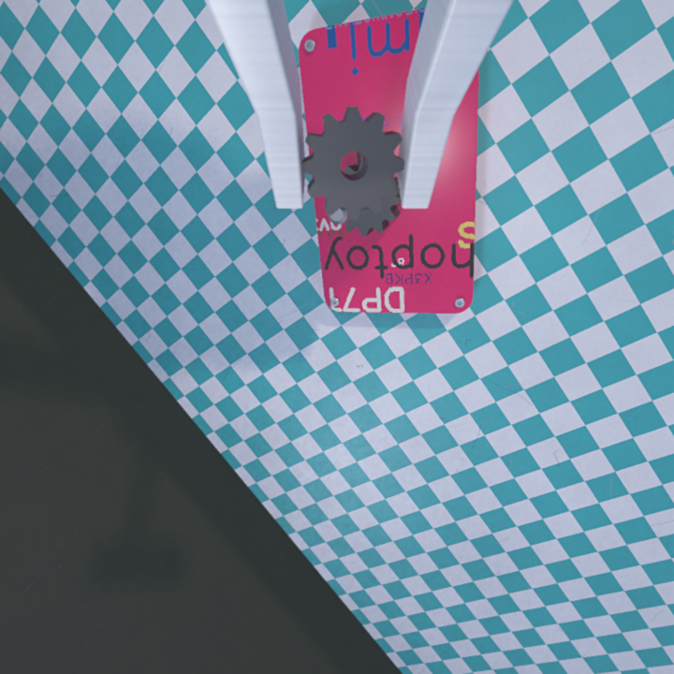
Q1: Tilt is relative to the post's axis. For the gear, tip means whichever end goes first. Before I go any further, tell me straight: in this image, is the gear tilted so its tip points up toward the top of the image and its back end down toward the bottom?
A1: Yes
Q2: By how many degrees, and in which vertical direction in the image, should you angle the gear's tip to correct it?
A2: 9° down
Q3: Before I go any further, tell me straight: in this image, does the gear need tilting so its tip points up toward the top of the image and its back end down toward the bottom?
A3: No
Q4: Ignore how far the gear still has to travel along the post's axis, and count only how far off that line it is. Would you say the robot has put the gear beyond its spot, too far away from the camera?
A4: No
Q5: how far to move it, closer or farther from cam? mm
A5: farther, 11 mm
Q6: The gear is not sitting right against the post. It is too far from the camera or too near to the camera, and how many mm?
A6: Too near to the camera, by 11 mm.
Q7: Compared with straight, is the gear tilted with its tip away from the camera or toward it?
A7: It's tilted with its tip away from the camera.
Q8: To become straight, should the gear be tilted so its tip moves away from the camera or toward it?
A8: It should be tilted so its tip moves toward the camera.
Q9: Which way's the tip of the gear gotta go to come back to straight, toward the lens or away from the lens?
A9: Toward
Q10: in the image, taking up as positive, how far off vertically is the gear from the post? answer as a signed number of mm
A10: +13 mm
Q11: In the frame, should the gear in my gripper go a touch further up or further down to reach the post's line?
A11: down
